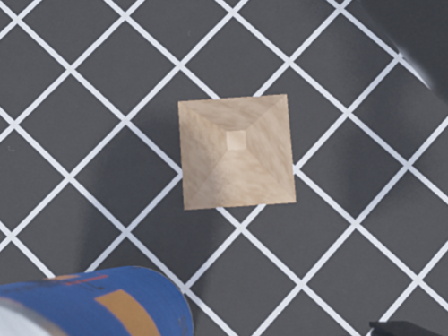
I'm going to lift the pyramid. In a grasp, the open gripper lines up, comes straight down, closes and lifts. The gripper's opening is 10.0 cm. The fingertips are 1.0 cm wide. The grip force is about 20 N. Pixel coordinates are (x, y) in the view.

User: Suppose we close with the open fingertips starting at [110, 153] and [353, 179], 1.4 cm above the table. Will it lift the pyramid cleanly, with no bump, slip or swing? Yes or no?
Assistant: No
